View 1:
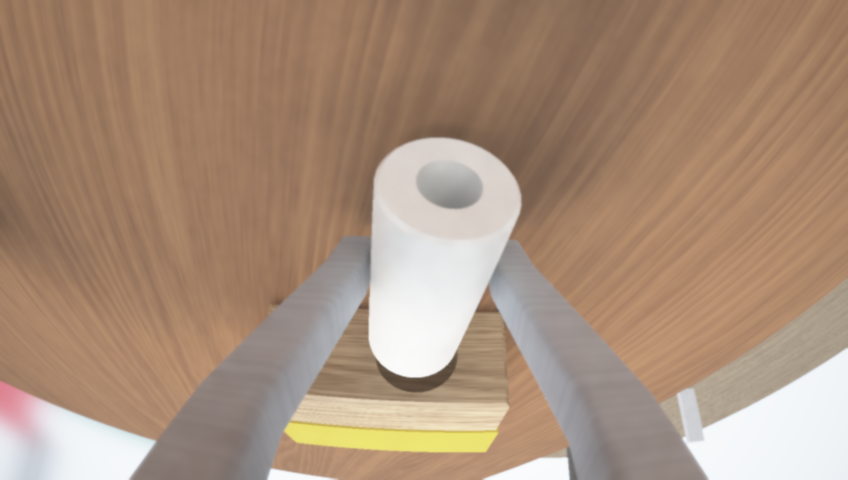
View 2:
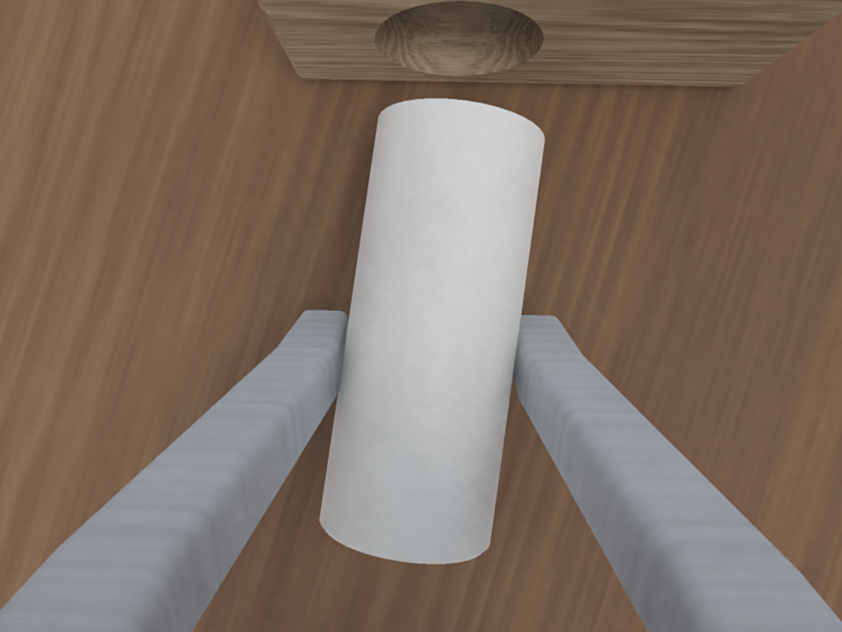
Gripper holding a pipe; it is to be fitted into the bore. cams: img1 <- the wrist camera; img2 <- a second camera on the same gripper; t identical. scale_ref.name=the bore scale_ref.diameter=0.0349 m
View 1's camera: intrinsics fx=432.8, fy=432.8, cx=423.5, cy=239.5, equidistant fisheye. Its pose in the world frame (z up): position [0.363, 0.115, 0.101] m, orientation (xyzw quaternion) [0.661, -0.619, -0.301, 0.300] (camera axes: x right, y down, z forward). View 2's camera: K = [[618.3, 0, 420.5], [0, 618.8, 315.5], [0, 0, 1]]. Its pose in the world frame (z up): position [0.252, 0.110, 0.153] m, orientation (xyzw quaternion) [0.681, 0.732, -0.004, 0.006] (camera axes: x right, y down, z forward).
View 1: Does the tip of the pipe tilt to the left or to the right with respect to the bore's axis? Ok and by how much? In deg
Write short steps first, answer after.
Tip at (413, 335)
50 mm back along its center line: (431, 262)
If it were straight, that would be at (411, 255)
The difference has a component of 19.7 px to the right
At about 3.47 px/mm, that's 19.7 / 3.47 = 5.7 mm
Its back end leans asin(5.7 / 50) = 7° that way, so its tip points to the left
So: left, 7 degrees
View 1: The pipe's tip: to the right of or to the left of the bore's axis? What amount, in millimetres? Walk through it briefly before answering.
Tip at (413, 335), bore at (416, 354)
Gap along the axis ≈ 18.7 mm
Pushed straight in, it lands at (414, 355)
Its miss has a component of 2.1 px to the left
Scale that way ≈ 2.37 px/mm
Offset = 2.1 / 2.37 = 0.9 mm
So: left, 0.9 mm
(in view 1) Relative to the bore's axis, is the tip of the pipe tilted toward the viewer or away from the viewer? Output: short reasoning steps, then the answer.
If it were straight, the pipe would be seen about 27° from end-on
It's seen about 25° from end-on
Its back end leans 27 - 25 = 2° toward the viewer, so its tip points away from the viewer
So: away
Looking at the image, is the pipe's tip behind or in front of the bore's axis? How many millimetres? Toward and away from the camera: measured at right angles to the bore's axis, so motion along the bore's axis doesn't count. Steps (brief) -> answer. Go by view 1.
View 1: tip at (413, 335), bore at (416, 354)
View 2: tip at (460, 133), bore at (458, 43)
Let g be the gap along the axis, d the offset away from view 1's camera, and s the offset to the right in view 1
s ≈ -0.9 mm
In view 1 it looks 7.4 mm out along the axis: 0.42 g + 0.91 d + 0.01 s = 7.4
In view 2 it looks 17.0 mm out along the axis: 0.92 g + 0.4 d + 0.01 s = 17.0
Solving: g = 18.7 mm, d = -0.5 mm
So: in front, 0.5 mm
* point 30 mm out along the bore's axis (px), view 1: (415, 319)
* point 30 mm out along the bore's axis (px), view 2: (455, 187)
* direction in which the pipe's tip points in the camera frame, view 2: [0.14, -0.99, 0.04]
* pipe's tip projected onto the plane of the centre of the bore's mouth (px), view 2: (462, 42)
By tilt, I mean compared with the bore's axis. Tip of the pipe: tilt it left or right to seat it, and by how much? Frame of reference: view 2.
Left by 7°
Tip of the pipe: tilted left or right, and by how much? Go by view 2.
Right by 7°
